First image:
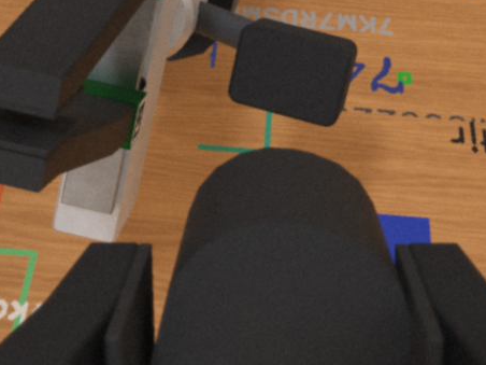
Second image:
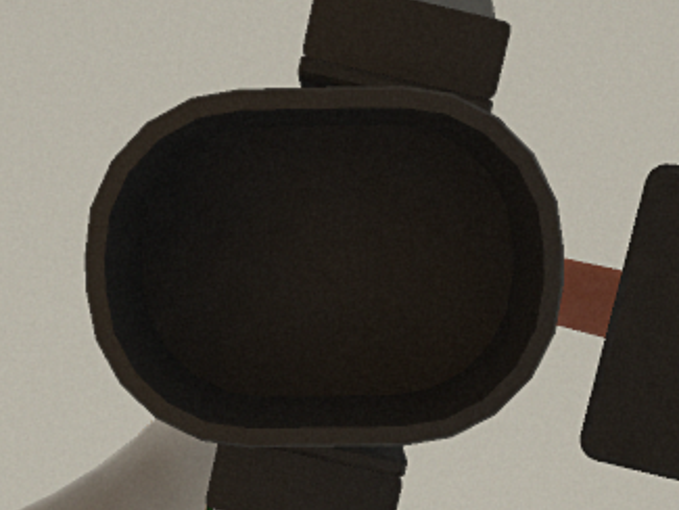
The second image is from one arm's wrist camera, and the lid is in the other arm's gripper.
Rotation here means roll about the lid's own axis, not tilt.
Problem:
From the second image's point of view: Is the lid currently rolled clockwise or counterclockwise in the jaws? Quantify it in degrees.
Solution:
Counterclockwise, 14°
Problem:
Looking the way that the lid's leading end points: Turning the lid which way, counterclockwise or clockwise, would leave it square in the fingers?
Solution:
Counterclockwise
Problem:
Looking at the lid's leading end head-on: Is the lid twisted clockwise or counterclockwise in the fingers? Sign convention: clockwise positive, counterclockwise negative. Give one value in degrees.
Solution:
-14
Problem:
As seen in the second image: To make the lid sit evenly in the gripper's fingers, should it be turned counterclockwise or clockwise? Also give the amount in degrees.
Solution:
Clockwise, 14°
